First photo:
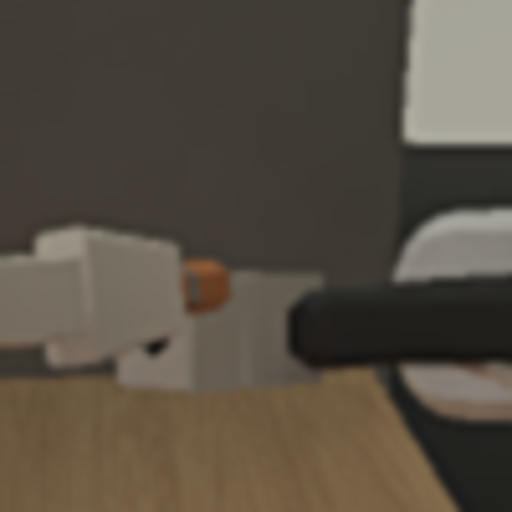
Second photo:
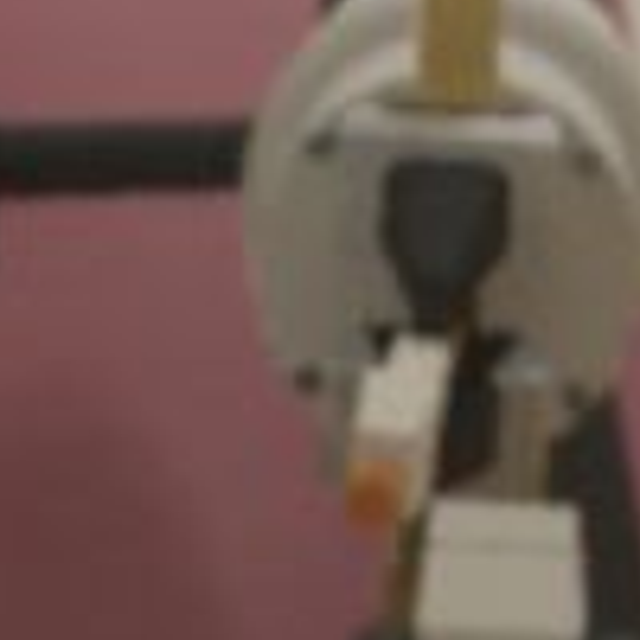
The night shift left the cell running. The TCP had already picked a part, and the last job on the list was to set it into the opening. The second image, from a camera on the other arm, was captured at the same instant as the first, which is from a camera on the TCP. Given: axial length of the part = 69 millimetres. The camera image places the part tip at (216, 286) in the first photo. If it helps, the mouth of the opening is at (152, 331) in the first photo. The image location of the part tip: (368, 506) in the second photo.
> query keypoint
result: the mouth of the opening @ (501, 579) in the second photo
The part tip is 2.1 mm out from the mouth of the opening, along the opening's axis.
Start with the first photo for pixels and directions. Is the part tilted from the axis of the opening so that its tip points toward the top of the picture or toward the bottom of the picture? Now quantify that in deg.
up, 3.7 degrees
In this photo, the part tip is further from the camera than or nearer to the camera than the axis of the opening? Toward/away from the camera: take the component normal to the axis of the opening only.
nearer
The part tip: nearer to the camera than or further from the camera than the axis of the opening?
nearer
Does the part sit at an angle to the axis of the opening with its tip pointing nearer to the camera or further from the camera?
nearer
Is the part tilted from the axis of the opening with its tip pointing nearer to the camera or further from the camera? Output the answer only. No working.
nearer
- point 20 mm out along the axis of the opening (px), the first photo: (12, 334)
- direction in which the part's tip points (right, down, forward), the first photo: [0.52, -0.04, 0.86]
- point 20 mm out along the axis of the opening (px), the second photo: (504, 488)
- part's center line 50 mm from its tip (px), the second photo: (425, 361)
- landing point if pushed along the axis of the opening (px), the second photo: (366, 516)
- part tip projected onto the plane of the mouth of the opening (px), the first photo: (229, 286)
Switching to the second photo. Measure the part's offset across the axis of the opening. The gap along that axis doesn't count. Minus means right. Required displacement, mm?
-12.8 mm
